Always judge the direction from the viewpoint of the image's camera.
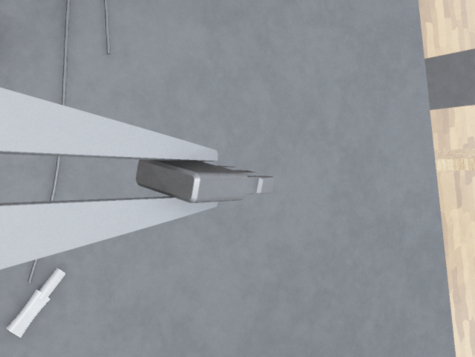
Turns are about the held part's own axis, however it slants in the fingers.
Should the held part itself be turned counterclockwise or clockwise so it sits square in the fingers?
counterclockwise
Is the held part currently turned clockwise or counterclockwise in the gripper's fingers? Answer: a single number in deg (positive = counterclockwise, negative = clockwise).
-13
